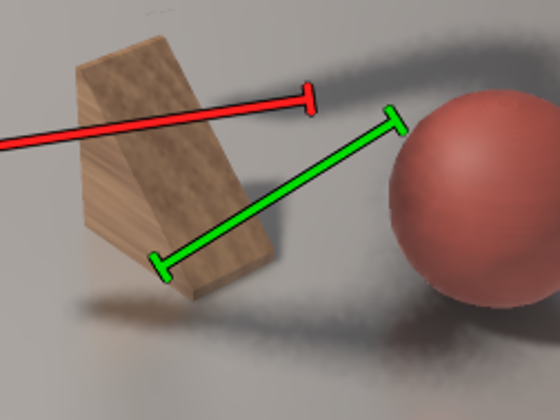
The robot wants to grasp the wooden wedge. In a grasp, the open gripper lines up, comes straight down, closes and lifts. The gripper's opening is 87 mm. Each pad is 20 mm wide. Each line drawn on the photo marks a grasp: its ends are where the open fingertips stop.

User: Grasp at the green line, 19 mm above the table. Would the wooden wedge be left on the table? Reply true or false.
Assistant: true
